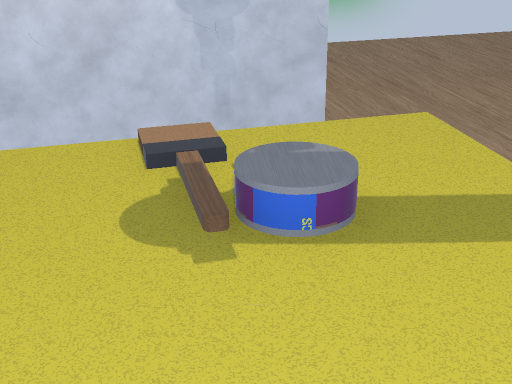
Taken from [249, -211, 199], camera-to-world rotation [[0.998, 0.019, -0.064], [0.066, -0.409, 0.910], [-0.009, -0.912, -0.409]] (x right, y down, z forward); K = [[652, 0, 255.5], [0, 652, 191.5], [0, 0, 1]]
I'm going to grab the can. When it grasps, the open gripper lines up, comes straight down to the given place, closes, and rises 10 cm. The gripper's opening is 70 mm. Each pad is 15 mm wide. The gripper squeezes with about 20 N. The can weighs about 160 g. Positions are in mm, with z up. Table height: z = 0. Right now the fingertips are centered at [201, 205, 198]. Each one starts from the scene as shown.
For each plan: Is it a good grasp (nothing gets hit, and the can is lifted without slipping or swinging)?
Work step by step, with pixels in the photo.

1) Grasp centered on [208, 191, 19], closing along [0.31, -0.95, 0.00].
Open fingertips: [226, 172] and [249, 213]
Their height above the table: 19 mm
Way in: clear.
The fingers overlap it by 16 mm from their tips.
They meet a corner or a slope.
That's too steep for friction to hold.
Answer: No

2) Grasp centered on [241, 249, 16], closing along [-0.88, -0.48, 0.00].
Open fingertips: [246, 172] and [328, 157]
Their height above the table: 16 mm
Way in: a finger hits the can at [245, 151].
Answer: No
